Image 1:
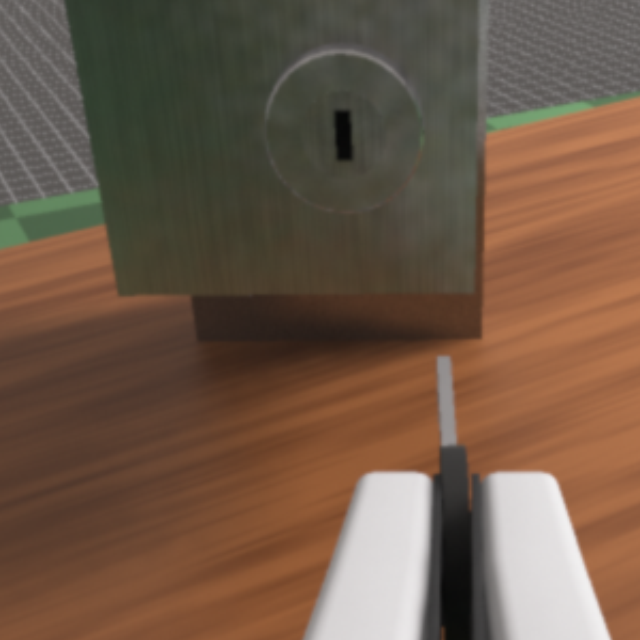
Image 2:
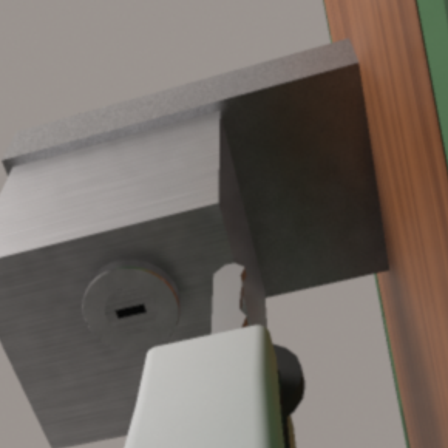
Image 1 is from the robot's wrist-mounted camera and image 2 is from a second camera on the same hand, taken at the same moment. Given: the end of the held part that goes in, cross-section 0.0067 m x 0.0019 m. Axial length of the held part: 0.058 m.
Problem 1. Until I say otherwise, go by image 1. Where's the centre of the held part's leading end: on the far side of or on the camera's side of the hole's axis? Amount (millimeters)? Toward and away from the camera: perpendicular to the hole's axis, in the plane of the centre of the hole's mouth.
26 mm to the far side
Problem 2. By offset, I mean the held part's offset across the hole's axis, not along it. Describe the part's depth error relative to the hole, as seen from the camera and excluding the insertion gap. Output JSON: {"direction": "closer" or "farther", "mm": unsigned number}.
{"direction": "farther", "mm": 26}
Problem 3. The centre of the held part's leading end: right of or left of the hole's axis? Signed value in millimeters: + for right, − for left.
+18
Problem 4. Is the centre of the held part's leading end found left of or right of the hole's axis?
Right
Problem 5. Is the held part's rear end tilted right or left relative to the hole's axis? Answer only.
Right
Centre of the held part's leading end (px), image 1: (443, 367)
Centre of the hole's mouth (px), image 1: (343, 135)
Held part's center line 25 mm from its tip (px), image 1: (448, 456)
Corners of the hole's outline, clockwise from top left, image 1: (333, 110), (350, 109), (353, 160), (336, 160)
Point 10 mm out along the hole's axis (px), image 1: (338, 158)
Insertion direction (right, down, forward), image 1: [0.05, -0.62, 0.78]
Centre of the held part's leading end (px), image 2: (230, 268)
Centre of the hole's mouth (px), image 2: (130, 311)
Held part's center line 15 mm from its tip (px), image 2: (230, 302)
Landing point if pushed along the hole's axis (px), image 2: (230, 228)
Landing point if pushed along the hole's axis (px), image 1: (444, 312)
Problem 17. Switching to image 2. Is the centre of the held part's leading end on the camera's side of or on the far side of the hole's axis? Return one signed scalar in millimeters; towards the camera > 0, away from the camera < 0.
+24
